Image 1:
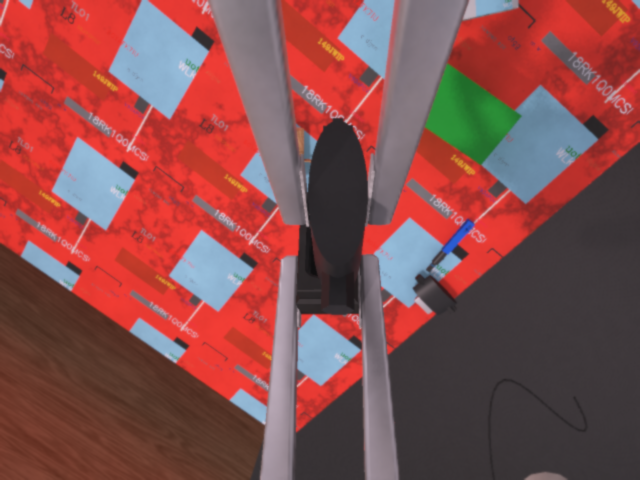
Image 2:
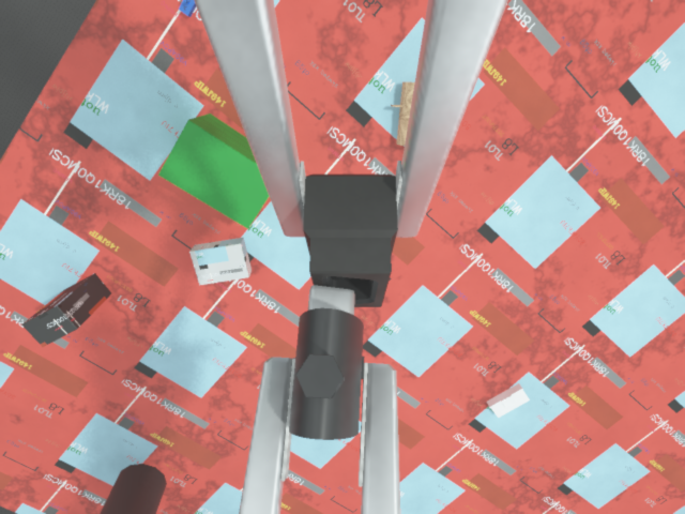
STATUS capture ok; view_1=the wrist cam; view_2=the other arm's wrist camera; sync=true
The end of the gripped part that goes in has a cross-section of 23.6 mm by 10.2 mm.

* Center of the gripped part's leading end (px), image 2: [334, 297]
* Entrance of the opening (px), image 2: [350, 292]
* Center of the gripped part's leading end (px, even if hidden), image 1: [337, 241]

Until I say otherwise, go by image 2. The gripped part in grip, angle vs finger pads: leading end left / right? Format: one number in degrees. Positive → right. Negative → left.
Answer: 0
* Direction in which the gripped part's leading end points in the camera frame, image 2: [0.06, -0.95, 0.30]
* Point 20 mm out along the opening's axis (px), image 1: [319, 215]
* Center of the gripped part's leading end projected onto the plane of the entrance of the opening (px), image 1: [337, 242]
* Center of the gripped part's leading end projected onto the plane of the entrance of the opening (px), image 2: [334, 293]
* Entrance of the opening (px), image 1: [325, 244]
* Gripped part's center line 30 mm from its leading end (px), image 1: [337, 187]
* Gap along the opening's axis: 0.9 mm
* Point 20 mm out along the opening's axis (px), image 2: [350, 376]

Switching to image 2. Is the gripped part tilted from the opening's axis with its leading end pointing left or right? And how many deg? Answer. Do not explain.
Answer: Right, 3°

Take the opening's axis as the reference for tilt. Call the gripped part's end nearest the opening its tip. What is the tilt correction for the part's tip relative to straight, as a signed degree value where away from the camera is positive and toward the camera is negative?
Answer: +3°
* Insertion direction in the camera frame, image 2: [0.01, -0.94, 0.35]
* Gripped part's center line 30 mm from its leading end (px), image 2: [325, 426]
